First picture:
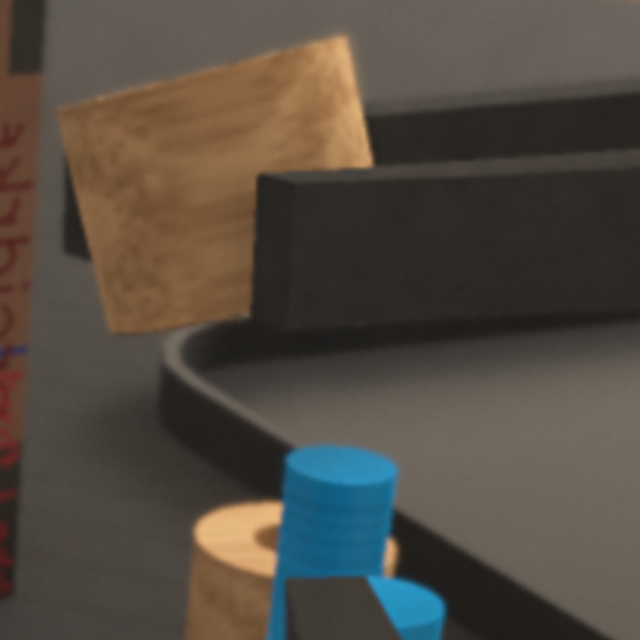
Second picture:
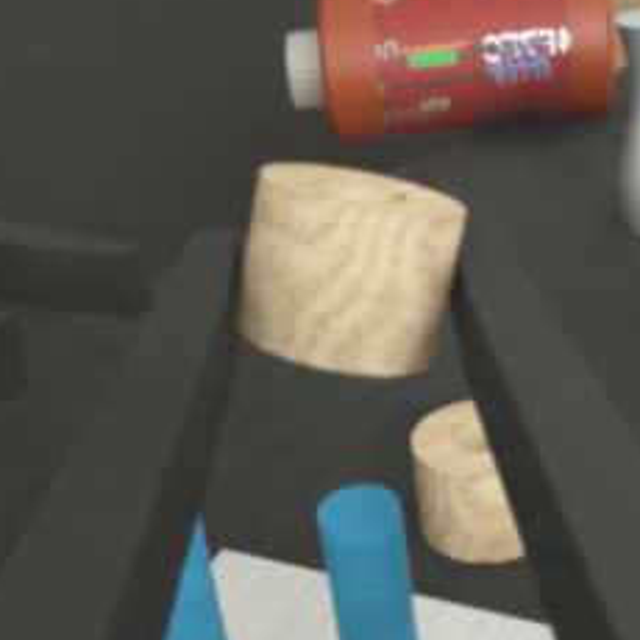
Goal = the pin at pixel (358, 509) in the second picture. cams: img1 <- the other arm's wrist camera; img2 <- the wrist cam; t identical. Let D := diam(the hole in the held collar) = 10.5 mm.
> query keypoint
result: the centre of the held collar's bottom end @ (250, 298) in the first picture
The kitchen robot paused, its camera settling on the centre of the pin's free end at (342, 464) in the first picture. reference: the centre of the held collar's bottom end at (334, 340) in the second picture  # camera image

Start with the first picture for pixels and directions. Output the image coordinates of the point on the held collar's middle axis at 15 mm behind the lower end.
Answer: (210, 117)
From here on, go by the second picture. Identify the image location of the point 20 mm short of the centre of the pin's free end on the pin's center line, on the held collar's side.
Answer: (336, 361)
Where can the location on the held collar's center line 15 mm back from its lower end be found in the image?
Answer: (357, 219)
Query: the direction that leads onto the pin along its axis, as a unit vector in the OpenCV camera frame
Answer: [0.12, 0.88, 0.46]
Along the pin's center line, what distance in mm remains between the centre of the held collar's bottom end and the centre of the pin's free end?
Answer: 16 mm
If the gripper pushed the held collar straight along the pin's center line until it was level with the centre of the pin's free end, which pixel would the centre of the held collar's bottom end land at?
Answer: (351, 453)
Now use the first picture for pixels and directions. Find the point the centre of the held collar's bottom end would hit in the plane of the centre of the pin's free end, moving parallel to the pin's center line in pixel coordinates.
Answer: (232, 482)
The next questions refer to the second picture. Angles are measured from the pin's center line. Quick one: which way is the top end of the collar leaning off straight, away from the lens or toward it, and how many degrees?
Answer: Away from the lens, 9.4°
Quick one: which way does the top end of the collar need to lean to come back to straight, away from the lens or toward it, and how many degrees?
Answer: Toward the lens, 9.4°
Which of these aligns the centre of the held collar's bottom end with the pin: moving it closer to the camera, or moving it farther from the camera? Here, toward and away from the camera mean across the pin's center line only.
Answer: Closer
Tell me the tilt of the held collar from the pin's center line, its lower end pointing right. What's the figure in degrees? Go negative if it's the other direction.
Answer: -18.9
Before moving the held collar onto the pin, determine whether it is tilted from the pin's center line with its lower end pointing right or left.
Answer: Left
